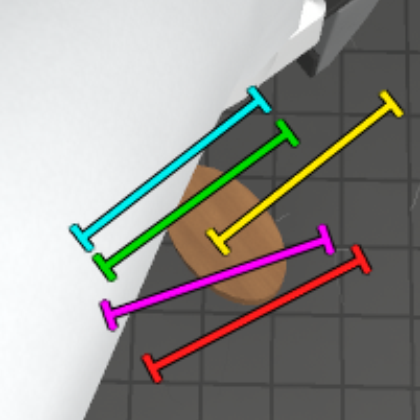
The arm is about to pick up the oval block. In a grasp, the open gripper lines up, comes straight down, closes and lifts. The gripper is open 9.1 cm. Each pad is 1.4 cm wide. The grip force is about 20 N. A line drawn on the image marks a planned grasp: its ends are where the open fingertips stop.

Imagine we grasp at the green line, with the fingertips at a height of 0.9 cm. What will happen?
It's held firmly, and lifts cleanly.
